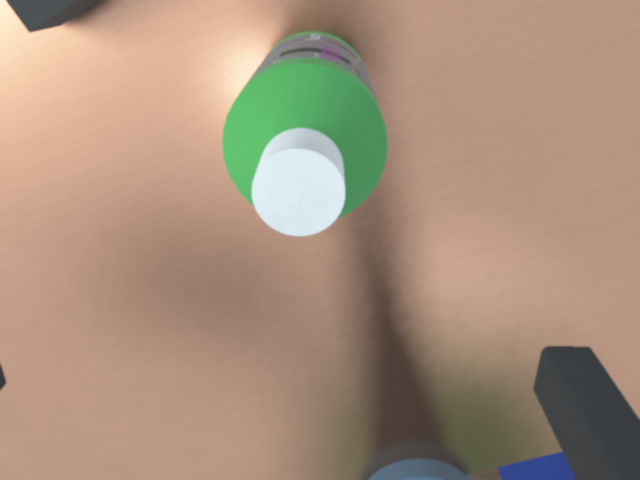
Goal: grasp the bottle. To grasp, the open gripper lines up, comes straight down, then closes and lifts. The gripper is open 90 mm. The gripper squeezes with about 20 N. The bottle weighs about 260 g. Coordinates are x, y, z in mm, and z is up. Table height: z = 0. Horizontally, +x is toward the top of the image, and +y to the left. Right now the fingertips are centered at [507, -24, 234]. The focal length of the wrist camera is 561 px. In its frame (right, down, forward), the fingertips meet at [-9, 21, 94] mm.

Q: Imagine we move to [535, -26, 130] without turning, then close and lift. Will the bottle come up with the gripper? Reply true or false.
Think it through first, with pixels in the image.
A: Open fingertips: [161, 82] and [449, 83]
Their height above the table: 130 mm
Way in: clear.
Between the pads: nothing. They close 11 mm to the side of it.
Answer: false

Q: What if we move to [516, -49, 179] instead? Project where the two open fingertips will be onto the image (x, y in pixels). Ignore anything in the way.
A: [209, 196] and [572, 199]
